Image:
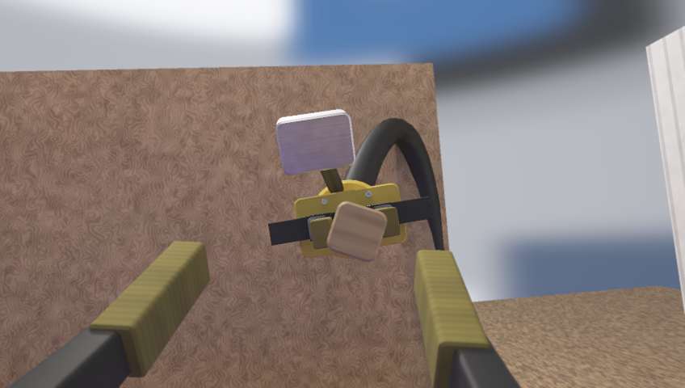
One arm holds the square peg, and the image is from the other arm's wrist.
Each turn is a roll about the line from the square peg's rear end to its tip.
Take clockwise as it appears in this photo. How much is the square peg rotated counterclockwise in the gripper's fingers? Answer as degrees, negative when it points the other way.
-27
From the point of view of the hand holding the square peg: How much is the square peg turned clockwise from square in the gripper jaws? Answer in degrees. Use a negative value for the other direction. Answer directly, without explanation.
-27
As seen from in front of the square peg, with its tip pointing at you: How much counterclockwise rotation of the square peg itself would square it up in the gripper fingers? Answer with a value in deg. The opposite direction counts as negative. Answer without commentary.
27
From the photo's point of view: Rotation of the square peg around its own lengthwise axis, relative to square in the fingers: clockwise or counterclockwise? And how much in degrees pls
Clockwise, 27°
